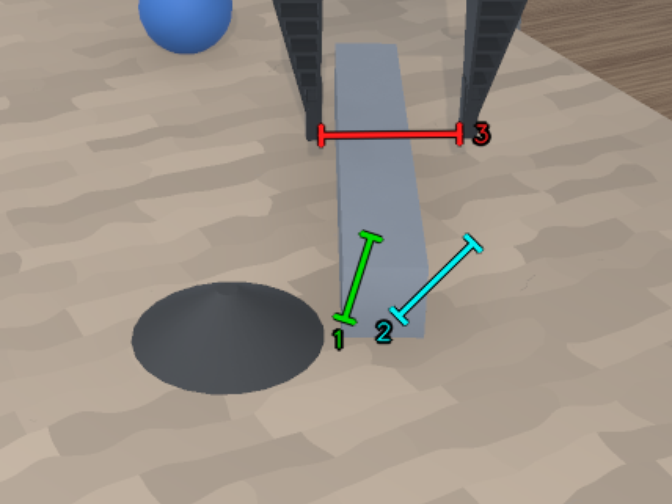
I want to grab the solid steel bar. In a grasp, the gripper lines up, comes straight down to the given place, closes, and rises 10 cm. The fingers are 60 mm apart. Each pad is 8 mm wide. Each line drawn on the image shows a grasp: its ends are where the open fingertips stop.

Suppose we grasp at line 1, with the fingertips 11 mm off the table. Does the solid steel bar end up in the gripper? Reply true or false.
false
